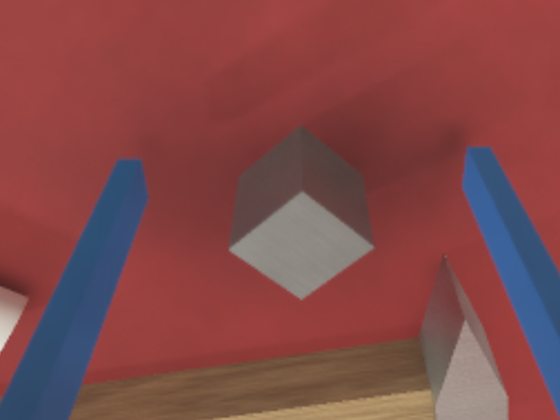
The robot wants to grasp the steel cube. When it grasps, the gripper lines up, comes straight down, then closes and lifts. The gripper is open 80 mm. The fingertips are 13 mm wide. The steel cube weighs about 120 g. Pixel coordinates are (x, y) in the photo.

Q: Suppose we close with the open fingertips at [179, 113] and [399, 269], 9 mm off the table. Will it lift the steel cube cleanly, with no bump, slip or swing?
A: Yes
